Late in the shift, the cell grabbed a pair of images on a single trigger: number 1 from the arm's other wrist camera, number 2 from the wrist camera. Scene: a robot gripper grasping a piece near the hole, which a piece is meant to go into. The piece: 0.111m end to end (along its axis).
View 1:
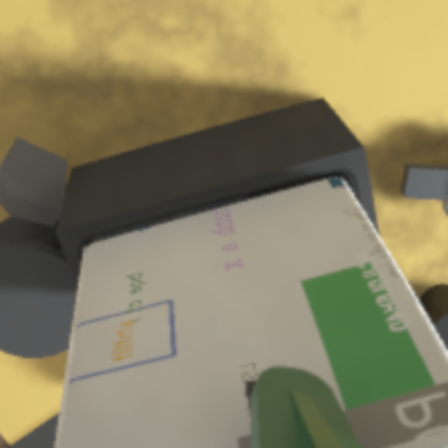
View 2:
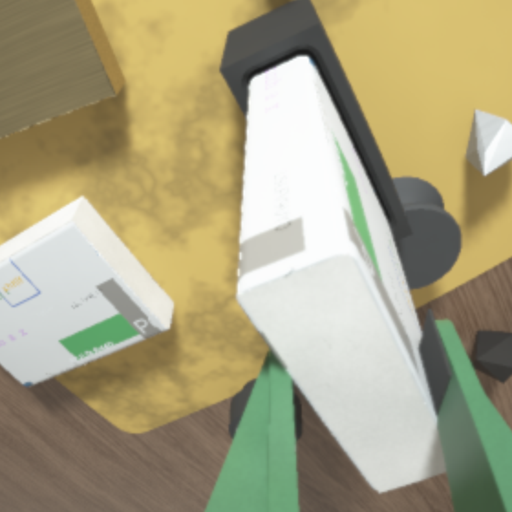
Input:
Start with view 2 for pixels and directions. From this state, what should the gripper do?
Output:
It's lined up and straight, so push it straight in.
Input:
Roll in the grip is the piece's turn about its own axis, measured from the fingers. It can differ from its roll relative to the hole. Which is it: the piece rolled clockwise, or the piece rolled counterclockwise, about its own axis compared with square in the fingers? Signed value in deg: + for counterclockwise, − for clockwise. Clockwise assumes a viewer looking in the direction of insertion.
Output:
28
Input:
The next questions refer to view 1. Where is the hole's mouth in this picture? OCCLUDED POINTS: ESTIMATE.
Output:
x=224, y=243
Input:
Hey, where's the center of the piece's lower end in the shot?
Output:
x=222, y=243
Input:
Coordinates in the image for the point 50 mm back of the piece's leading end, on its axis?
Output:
x=241, y=339
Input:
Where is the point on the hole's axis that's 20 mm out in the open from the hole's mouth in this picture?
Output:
x=231, y=277
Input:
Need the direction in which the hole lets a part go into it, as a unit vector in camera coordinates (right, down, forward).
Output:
[0.01, -0.50, 0.87]
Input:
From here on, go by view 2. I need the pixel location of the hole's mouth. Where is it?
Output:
x=325, y=158
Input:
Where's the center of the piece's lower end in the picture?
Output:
x=324, y=160
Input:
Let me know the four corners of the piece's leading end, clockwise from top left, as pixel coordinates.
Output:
x=247, y=81, x=307, y=53, x=389, y=229, x=338, y=250
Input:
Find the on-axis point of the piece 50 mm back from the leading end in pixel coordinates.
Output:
x=339, y=238
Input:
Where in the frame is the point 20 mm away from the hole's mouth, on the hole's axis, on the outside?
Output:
x=330, y=185
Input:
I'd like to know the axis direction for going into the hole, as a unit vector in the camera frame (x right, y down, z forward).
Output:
[0.01, -0.50, 0.87]
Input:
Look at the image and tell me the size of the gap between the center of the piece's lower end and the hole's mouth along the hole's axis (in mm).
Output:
0.2 mm
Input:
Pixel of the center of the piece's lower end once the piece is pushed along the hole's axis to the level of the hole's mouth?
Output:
x=324, y=160
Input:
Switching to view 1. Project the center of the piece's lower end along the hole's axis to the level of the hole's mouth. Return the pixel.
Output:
x=222, y=242
